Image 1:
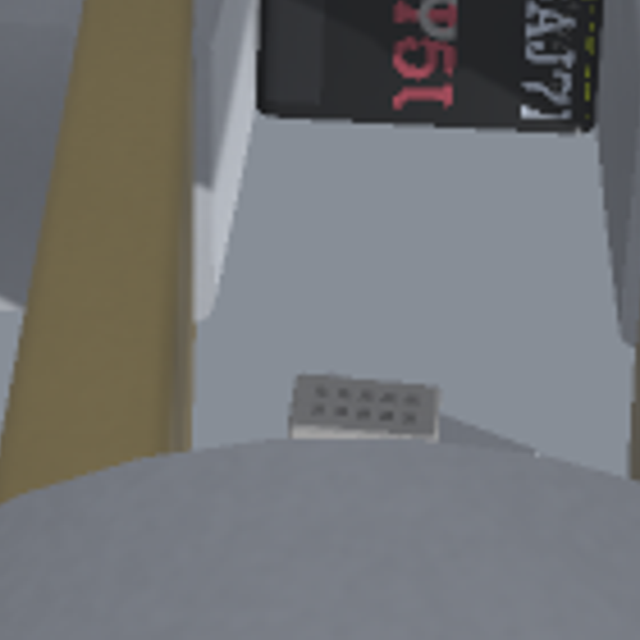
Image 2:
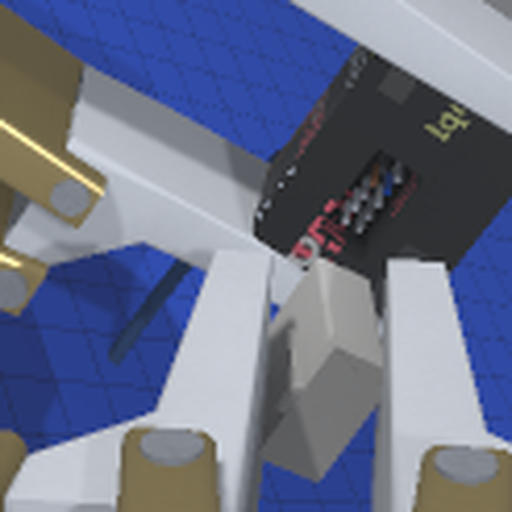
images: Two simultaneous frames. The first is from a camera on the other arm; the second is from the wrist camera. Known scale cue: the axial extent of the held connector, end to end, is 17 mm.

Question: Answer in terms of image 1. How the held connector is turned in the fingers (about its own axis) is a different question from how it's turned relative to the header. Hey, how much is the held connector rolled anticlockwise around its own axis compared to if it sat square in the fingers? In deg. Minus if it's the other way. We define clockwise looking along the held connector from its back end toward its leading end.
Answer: -29
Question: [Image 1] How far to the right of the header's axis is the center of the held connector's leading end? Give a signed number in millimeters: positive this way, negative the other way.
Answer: -1.9
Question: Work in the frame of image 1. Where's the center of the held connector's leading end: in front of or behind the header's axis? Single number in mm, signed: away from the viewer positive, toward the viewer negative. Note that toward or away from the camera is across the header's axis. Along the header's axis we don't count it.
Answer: -4.3
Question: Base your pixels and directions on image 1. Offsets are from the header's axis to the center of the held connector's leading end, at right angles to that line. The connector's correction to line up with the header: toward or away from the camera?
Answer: Away
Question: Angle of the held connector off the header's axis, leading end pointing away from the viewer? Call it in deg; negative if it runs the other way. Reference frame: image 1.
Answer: -12
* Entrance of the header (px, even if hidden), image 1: (401, 71)
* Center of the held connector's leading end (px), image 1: (365, 404)
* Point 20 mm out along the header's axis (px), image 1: (392, 280)
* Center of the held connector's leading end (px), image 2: (311, 314)
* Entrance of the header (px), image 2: (370, 205)
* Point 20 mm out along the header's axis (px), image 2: (361, 281)
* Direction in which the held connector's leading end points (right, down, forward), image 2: [-0.07, -0.50, 0.86]
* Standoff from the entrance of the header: 29.7 mm
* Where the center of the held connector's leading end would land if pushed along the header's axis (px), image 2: (331, 197)
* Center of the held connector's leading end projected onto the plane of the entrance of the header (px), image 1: (378, 92)
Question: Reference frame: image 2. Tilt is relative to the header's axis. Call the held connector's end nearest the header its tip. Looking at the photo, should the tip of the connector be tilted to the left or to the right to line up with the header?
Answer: To the right.
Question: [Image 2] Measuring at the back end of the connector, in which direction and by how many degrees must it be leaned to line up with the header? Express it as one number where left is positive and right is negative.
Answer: +10°
